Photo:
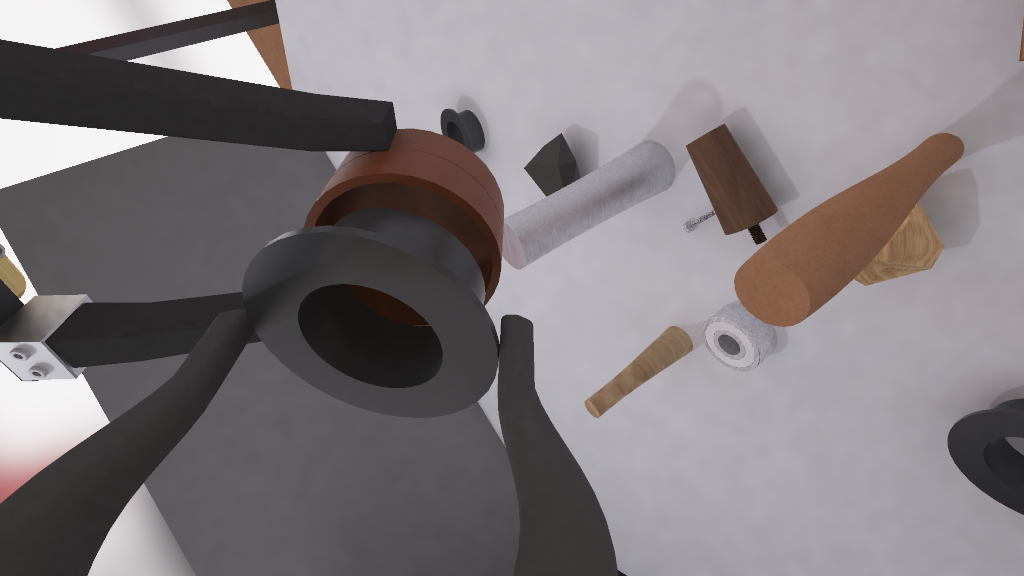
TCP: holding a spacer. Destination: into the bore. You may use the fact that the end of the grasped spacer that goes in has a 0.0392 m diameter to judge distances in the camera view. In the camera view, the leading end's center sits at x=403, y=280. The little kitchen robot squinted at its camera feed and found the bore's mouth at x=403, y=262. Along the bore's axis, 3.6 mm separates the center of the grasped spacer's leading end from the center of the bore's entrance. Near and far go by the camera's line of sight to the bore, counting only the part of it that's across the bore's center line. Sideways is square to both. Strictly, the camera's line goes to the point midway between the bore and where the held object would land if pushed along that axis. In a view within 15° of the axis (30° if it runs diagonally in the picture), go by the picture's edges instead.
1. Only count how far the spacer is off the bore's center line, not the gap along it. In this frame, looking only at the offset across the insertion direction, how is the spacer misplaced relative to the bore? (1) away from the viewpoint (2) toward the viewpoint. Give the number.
1

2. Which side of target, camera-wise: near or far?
Far.

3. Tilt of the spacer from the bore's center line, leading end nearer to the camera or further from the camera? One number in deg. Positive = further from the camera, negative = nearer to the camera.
-3.5

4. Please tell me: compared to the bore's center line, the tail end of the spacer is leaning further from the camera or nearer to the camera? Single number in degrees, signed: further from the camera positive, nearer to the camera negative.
3.5

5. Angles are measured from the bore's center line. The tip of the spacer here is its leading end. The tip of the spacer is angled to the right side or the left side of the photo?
It is angled to the right side.

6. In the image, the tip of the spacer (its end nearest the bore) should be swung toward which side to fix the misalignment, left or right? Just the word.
left

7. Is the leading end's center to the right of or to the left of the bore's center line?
Right

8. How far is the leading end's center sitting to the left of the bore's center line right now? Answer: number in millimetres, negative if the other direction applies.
-1.2
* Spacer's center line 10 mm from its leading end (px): x=387, y=309
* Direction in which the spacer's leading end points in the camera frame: [0.17, -0.64, 0.75]
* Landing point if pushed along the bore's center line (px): x=406, y=270
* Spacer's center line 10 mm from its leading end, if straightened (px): x=394, y=309
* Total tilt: 8.8 degrees
